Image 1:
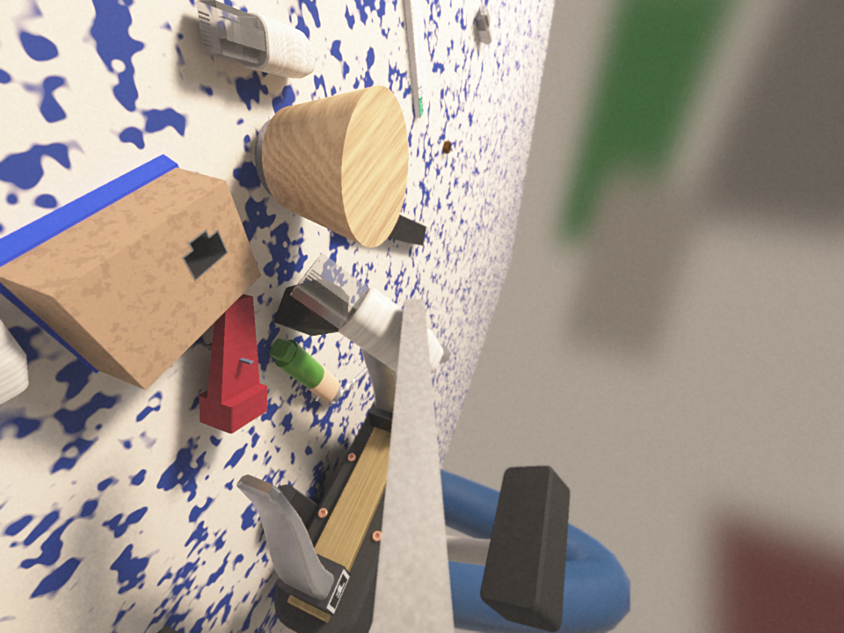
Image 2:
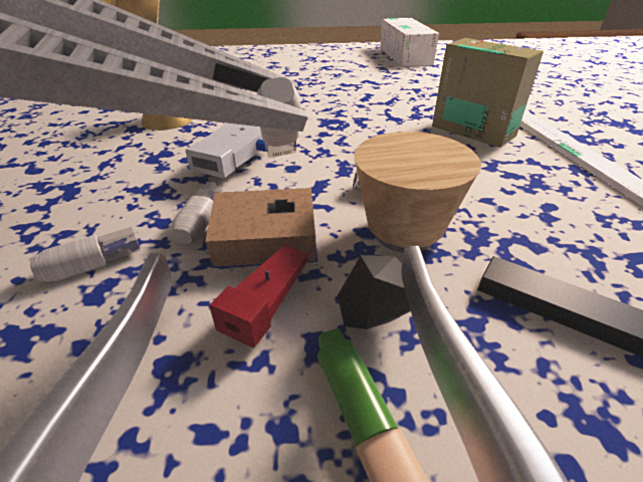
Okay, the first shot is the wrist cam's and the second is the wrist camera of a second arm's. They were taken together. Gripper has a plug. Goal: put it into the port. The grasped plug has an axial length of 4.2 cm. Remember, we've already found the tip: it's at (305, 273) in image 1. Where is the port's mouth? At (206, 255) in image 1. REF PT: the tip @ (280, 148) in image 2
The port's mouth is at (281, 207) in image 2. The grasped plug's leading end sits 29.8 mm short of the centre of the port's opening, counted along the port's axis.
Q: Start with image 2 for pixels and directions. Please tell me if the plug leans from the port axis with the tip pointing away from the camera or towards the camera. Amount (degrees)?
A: Away, 34 degrees
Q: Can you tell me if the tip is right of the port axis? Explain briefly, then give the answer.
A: Tip at (280, 148), port at (281, 207)
Gap along the axis ≈ 29.8 mm
Pushed straight in, it lands at (285, 204)
Its miss has a component of 4.5 px right
Scale that way ≈ 2.15 px/mm
Offset = 4.5 / 2.15 = 2.1 mm
Final answer: Yes
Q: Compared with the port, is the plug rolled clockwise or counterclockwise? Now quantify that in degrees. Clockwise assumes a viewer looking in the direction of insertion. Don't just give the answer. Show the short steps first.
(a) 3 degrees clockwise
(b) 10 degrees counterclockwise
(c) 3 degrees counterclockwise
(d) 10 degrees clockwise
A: Across its tip, its midline runs from (266, 150) to (294, 146)
Matched to the port, that would run from (266, 148) to (294, 148)
So it's rolled about 10° counterclockwise
Final answer: b
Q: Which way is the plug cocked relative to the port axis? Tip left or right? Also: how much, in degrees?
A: Left, 1 degree
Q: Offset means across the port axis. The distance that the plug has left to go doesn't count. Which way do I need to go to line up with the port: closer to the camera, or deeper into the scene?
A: Closer to the camera.
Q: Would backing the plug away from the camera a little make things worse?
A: Yes
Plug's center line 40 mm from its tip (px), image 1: (426, 360)
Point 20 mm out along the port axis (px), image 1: (270, 275)
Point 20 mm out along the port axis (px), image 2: (277, 171)
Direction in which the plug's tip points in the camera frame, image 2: [-0.08, 0.20, 0.98]
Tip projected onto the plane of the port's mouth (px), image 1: (208, 243)
